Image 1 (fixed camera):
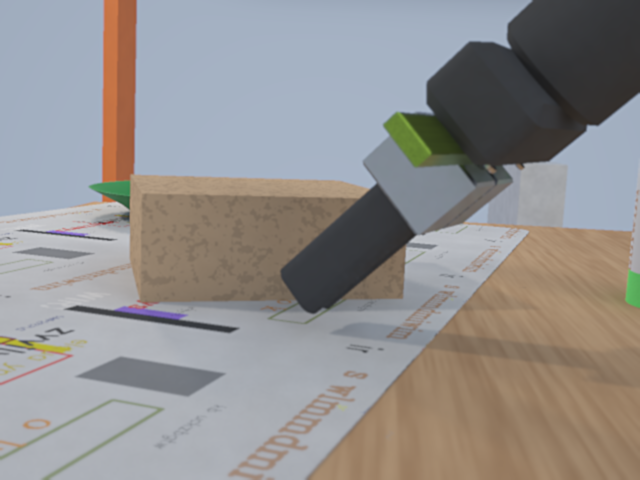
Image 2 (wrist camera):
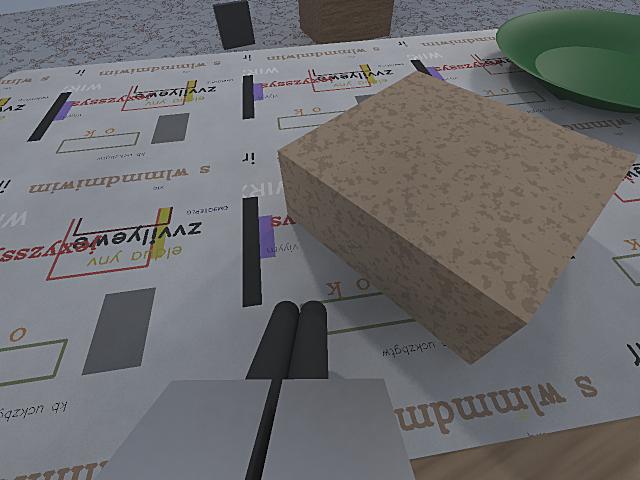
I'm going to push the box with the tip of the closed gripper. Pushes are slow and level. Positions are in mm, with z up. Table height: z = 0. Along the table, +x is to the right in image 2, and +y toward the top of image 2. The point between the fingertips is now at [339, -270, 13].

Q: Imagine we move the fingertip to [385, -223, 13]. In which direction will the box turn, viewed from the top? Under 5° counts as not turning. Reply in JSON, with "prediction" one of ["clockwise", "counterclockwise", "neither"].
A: {"prediction": "neither"}

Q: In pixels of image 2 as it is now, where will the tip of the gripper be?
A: [400, 230]
